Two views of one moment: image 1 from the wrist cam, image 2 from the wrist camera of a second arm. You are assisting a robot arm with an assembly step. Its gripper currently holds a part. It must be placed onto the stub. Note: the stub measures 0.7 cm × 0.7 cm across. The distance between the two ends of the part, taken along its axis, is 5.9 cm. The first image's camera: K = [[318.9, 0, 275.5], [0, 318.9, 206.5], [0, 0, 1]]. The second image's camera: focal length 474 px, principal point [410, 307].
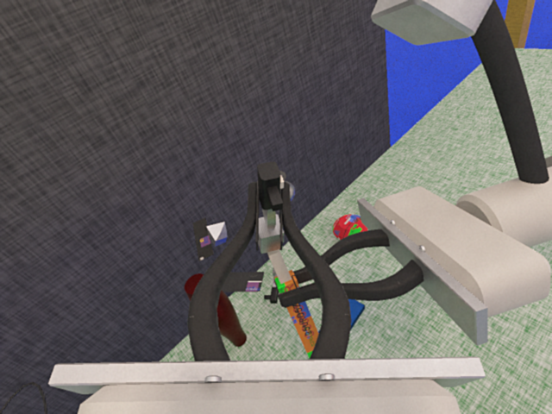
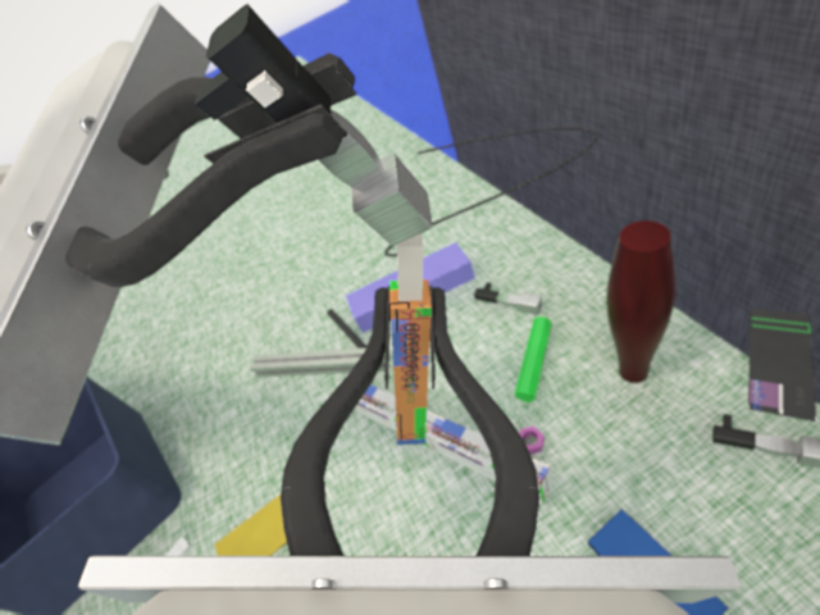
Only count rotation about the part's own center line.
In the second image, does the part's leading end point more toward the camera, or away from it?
Away
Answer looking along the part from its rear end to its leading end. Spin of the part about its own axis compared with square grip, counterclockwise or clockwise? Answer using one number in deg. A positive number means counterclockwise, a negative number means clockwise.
15
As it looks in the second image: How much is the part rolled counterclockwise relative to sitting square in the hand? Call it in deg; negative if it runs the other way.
15
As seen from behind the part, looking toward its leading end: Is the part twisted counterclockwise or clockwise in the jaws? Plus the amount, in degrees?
Counterclockwise, 15°
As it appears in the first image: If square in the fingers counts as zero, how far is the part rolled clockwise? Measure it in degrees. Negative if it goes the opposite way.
-15
